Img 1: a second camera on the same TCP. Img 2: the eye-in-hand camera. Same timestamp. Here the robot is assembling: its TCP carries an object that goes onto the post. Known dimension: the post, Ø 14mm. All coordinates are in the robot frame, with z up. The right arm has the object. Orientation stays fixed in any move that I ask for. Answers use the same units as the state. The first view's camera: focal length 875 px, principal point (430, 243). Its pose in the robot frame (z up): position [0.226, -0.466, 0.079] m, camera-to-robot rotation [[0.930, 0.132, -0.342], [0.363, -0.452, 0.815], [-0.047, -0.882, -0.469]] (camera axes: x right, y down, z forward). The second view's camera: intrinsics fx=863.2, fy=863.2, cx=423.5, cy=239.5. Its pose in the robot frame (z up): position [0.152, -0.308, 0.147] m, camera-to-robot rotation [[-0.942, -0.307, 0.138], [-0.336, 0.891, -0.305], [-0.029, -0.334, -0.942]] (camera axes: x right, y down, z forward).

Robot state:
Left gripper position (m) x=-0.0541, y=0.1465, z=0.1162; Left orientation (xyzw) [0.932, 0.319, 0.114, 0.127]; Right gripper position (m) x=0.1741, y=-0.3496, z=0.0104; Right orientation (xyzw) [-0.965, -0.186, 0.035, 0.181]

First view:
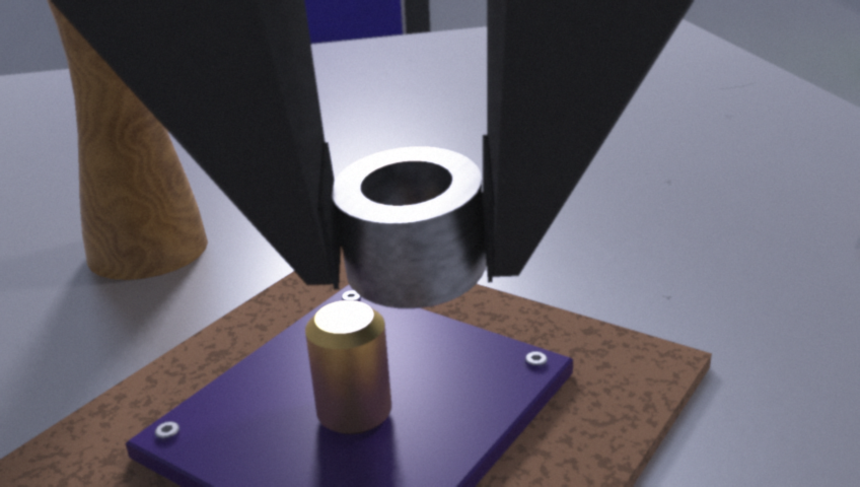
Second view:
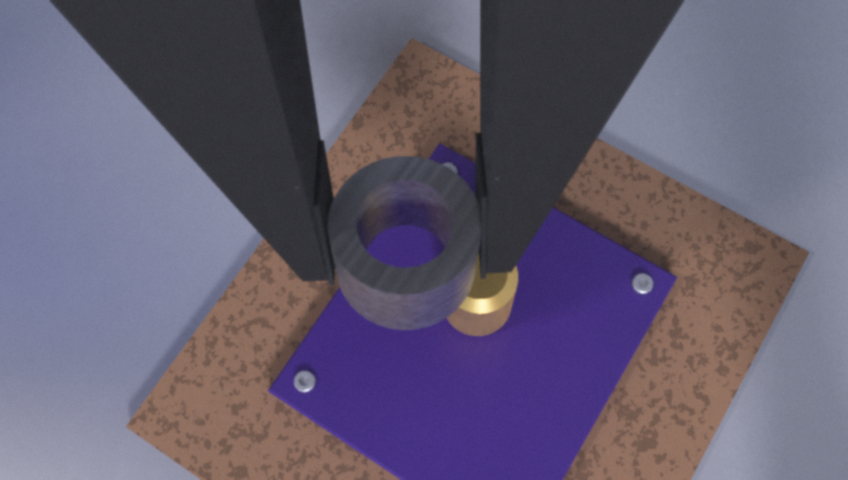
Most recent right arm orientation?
[-0.965, -0.186, 0.035, 0.181]
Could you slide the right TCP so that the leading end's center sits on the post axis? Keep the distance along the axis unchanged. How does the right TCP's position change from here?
x=-0.0119, y=-0.0054, z=0.0000
